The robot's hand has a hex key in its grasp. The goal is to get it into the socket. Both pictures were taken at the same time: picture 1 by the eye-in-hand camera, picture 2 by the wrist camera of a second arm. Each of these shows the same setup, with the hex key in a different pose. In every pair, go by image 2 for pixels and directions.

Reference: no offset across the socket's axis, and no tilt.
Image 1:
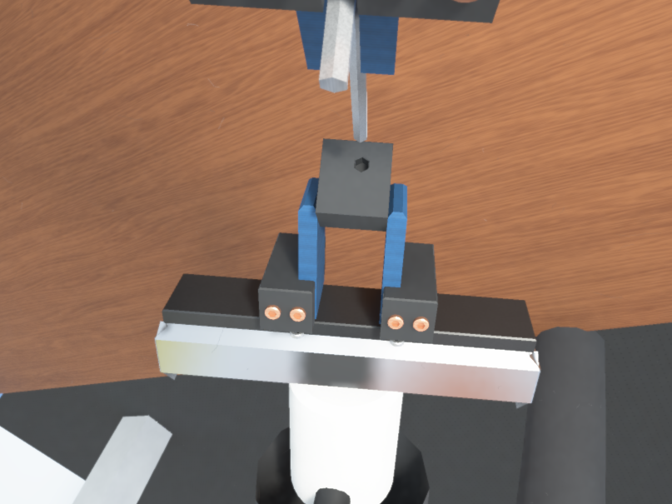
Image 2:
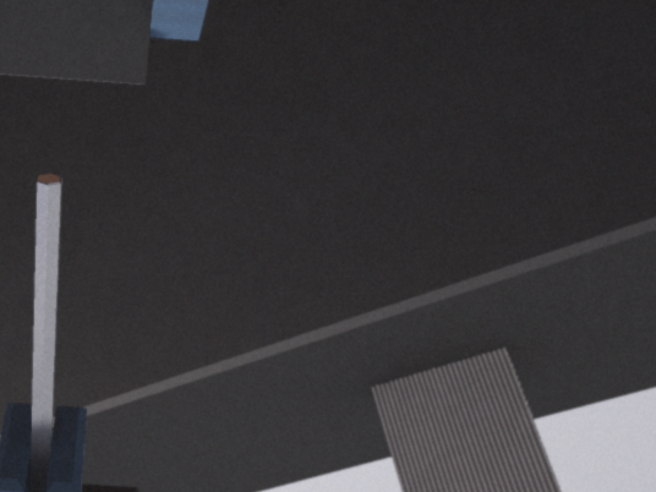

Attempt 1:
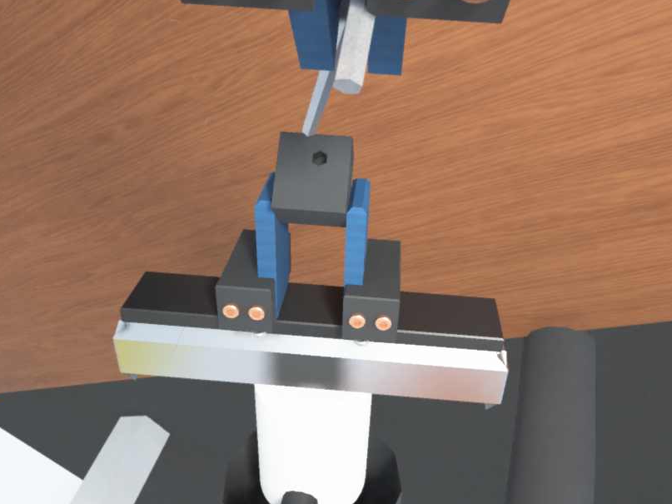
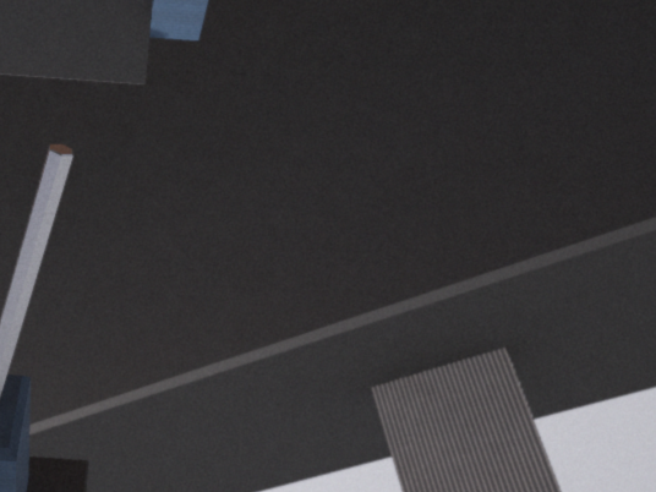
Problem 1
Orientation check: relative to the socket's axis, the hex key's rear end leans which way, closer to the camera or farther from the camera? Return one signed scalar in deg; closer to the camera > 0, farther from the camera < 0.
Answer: -1

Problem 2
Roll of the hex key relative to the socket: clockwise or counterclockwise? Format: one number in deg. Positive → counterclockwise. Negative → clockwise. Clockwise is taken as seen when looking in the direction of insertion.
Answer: -5

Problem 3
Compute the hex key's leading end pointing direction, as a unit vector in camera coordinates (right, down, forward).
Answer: [0.29, -0.82, -0.49]

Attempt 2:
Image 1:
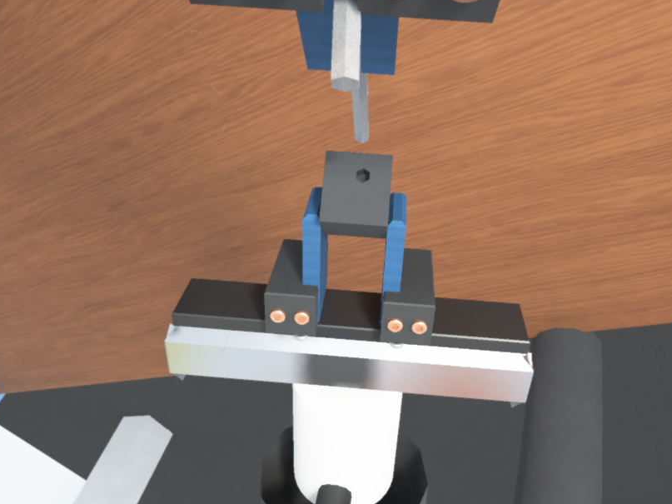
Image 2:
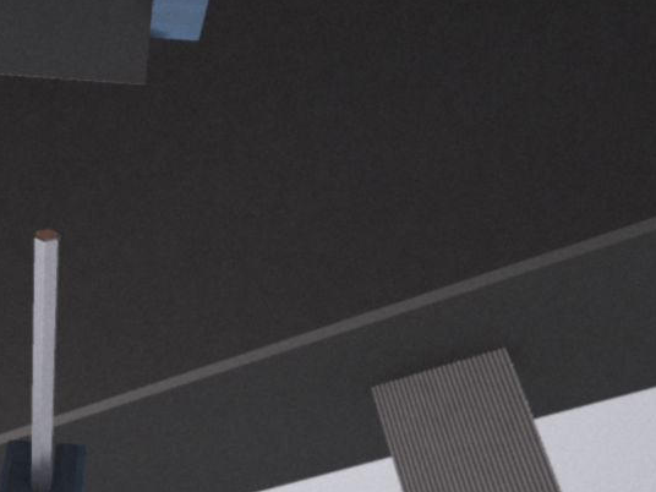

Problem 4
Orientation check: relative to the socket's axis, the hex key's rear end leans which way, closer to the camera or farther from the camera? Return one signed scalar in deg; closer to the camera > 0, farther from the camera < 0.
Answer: 0

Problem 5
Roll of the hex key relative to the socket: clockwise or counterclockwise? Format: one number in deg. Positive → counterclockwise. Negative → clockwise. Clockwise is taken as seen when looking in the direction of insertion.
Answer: 3

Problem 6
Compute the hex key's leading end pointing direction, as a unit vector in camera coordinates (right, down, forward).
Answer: [0.06, -0.86, -0.51]
